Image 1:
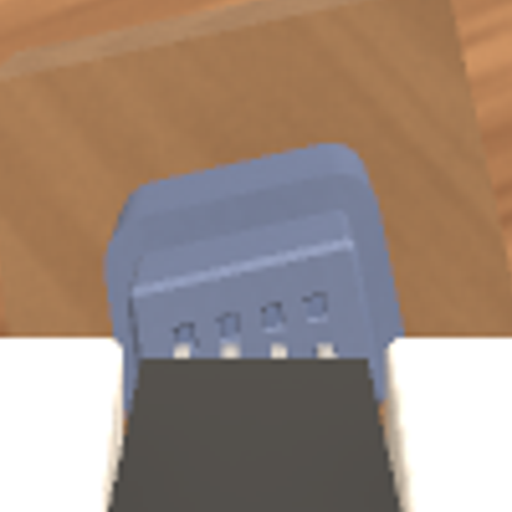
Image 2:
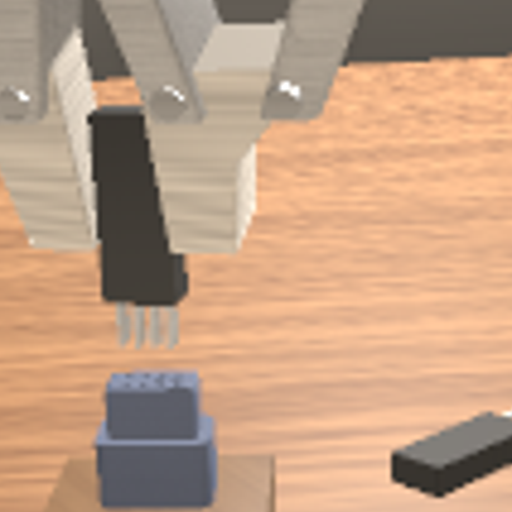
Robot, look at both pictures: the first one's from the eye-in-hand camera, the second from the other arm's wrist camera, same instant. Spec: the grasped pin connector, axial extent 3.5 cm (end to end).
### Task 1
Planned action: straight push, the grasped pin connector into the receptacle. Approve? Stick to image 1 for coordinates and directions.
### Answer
Not yet. Turn the grasped pin connector 11° anticlockwise, as seen from its tail end. Then slide it straight in.
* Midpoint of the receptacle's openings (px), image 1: (254,349)
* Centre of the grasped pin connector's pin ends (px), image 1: (254,382)
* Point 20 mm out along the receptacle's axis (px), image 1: (254,488)
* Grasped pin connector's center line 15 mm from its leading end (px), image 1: (254,494)
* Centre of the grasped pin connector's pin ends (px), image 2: (149,345)
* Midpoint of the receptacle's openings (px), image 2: (151,380)
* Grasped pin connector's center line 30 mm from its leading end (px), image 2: (134,143)
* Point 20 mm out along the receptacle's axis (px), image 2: (142,251)
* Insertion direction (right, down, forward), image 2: [0.05, 0.91, 0.40]
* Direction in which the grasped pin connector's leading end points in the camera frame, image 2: [0.05, 0.91, 0.40]
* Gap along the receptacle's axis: 6 mm
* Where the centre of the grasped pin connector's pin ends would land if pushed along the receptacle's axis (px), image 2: (151,380)
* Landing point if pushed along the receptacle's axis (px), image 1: (254,349)
